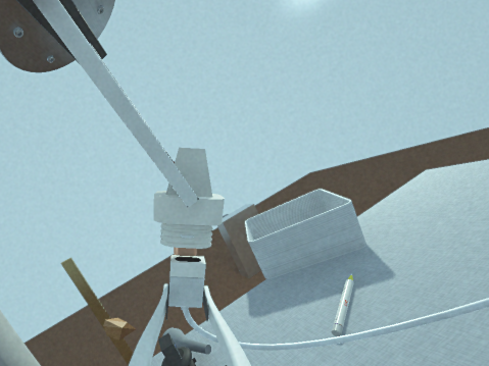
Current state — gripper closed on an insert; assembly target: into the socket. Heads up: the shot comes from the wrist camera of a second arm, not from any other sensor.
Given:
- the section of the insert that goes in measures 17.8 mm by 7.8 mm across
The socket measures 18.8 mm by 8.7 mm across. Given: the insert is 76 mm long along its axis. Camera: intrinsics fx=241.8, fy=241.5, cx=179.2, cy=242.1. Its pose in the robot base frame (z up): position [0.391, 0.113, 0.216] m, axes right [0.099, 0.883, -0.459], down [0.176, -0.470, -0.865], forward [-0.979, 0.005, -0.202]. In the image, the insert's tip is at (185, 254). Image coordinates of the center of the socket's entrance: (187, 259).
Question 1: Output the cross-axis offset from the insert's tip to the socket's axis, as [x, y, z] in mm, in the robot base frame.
[4.5, 1.3, -1.4]
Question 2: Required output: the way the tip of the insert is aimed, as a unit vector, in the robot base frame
[-0.13, -0.49, -0.86]
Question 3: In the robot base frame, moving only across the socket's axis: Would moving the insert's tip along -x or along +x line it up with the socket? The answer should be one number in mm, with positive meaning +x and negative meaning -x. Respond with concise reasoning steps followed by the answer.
Move right ≈ 2.4 mm, along [0.14, 0.85, -0.51]
Move to the far side ≈ -4.2 mm, along [-0.98, 0.19, 0.04]
x: 2.4 × 0.14 + -4.2 × -0.98 = 4.5 mm
Final answer: +4.5
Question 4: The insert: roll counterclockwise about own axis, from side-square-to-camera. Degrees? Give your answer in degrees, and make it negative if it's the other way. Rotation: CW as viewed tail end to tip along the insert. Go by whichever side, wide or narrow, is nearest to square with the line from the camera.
+2
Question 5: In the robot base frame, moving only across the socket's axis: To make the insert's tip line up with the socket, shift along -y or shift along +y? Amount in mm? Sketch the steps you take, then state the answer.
Move right ≈ 2.4 mm, along [0.14, 0.85, -0.51]
Move to the far side ≈ -4.2 mm, along [-0.98, 0.19, 0.04]
y: 2.4 × 0.85 + -4.2 × 0.19 = 1.2 mm
Final answer: 1.2 mm +y
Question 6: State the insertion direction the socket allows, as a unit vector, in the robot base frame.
[-0.13, -0.49, -0.86]
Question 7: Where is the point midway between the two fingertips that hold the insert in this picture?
(191, 199)
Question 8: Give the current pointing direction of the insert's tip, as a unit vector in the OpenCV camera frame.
[-0.05, 0.95, 0.30]
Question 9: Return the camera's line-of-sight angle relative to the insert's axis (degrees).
70
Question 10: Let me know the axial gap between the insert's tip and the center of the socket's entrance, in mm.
2.4
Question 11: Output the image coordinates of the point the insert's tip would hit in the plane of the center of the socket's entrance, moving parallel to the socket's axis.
(184, 257)
